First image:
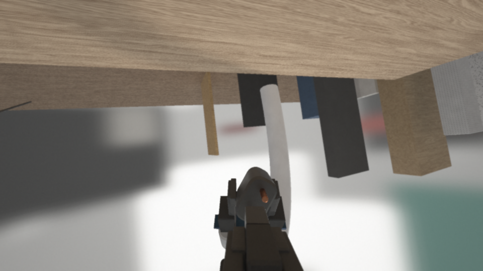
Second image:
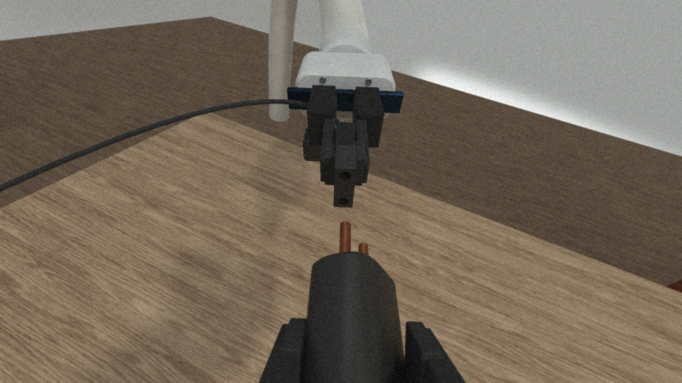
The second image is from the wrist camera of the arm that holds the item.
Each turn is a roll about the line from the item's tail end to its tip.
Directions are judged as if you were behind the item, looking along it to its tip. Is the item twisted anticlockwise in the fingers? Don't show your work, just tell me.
Yes

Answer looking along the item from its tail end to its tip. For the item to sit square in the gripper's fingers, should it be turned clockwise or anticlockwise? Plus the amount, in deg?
Clockwise, 28°

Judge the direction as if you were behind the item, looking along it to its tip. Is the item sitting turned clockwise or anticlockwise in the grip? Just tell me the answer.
Anticlockwise

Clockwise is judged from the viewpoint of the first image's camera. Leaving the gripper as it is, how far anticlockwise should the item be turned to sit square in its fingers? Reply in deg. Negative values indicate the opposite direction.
28

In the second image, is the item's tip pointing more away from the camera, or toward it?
Away
